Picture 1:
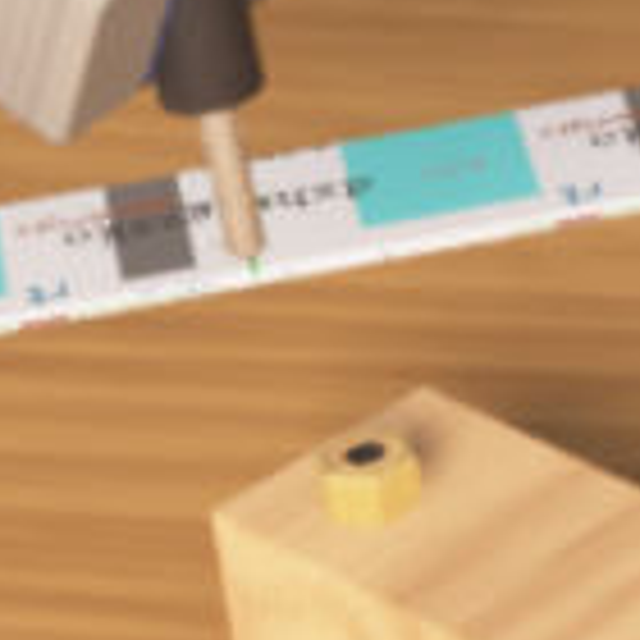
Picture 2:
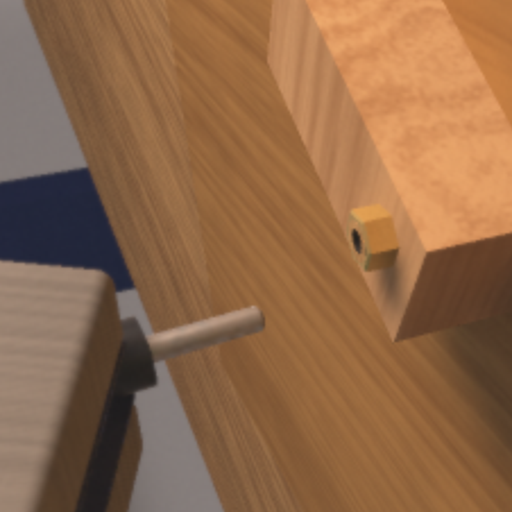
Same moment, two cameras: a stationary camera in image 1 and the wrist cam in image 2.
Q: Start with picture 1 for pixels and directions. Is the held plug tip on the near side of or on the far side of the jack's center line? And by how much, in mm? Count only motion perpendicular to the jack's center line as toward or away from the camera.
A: 7 mm to the far side
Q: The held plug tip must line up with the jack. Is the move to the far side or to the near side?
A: near side
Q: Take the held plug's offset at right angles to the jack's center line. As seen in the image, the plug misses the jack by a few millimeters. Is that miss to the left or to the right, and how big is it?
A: To the left, 8 mm
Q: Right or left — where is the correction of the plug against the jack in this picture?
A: Right
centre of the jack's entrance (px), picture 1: (365,453)
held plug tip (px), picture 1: (247,252)
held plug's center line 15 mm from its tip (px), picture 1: (217,117)
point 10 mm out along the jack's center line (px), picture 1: (351,366)
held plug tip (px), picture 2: (261,317)
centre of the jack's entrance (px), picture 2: (357,241)
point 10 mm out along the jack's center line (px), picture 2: (299,254)
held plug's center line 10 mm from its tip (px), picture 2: (198,335)
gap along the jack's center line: 20 mm
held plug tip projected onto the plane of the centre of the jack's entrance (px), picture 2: (383,287)
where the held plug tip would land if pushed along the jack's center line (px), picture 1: (276,428)
